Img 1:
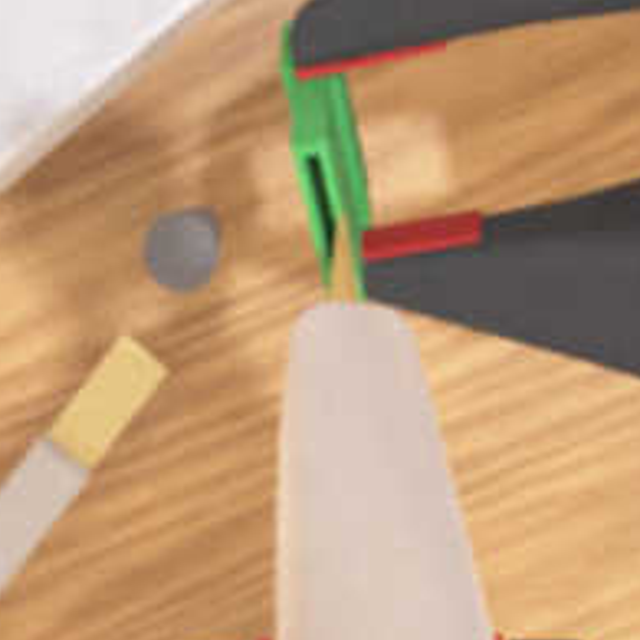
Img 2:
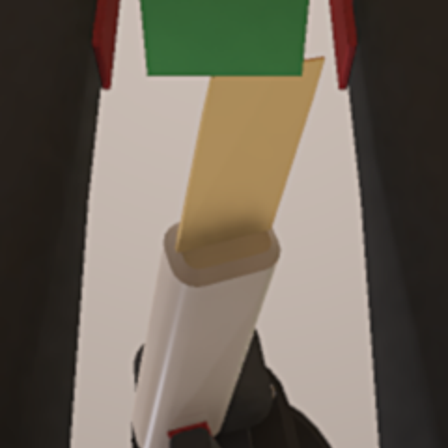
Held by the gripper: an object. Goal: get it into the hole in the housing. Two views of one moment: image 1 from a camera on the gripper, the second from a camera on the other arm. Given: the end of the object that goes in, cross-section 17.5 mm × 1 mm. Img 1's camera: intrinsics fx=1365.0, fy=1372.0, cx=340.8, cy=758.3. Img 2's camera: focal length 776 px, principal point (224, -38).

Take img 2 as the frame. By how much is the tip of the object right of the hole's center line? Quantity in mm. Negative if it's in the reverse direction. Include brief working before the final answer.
Tip at (269, 66), hole at (224, 64)
Gap along the axis ≈ 1.6 mm
Pushed straight in, it lands at (270, 58)
Its miss has a component of 45.2 px right
Scale that way ≈ 7.31 px/mm
Offset = 45.2 / 7.31 = 6.2 mm
Answer: 6.2
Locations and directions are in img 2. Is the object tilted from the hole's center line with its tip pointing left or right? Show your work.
Tip at (269, 66)
50 mm back along its center line: (217, 264)
If it were straight, that would be at (259, 251)
The difference has a component of 41.3 px left
At about 5.59 px/mm, that's 41.3 / 5.59 = 7.4 mm
Its back end leans asin(7.4 / 50) = 9° that way, so its tip points right
Answer: right
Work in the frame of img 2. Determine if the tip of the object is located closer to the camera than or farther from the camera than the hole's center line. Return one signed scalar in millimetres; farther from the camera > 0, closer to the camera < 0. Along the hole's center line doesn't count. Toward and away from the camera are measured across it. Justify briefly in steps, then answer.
Img 2: tip at (269, 66), hole at (224, 64)
Img 1: tip at (333, 283), hole at (328, 229)
Let g be the gap along the axis, d the offset away from img 2's camera, and s the offset to the right in img 2
s ≈ 6.2 mm
In img 2 it looks 0.3 mm out along the axis: 0.67 g - 0.75 d + 0.03 s = 0.3
In img 1 it looks 0.4 mm across the axis (right is positive): -0.97 d + 0.26 s = 0.4
Solving: g = 1.6 mm, d = 1.2 mm
Answer: 1.2
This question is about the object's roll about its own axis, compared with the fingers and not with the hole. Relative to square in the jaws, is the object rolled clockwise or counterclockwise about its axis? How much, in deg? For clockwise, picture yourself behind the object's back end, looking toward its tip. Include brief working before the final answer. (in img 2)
Across its tip, its midline runs from (211, 76) to (324, 57)
Square in the fingers, that would run from (208, 69) to (328, 63)
So it's rolled about 9° clockwise
Answer: clockwise, 9°
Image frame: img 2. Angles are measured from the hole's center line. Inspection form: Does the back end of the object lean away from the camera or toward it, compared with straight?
The back end leans 4° toward the camera.
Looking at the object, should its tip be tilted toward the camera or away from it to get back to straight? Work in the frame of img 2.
toward
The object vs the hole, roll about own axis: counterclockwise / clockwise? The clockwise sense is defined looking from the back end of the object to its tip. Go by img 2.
clockwise
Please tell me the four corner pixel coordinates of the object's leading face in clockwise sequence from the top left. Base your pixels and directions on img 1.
(339, 211), (343, 211), (327, 352), (323, 351)
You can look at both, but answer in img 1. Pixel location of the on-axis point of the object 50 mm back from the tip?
(348, 426)
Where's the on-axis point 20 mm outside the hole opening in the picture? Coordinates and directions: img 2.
(224, 151)
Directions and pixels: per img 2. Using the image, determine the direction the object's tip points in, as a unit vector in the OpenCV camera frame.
[0.15, -0.78, -0.60]
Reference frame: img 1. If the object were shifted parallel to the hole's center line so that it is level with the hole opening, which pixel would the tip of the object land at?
(332, 278)
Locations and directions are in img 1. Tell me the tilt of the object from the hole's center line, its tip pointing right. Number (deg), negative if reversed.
-1
